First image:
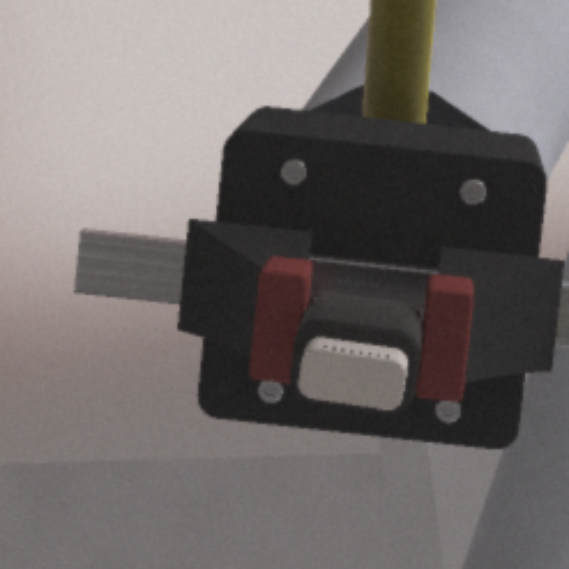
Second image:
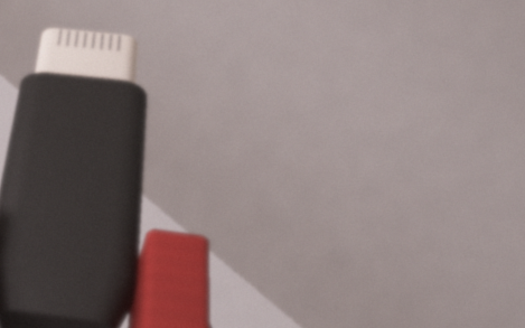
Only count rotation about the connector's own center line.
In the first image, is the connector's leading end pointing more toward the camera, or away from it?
Toward
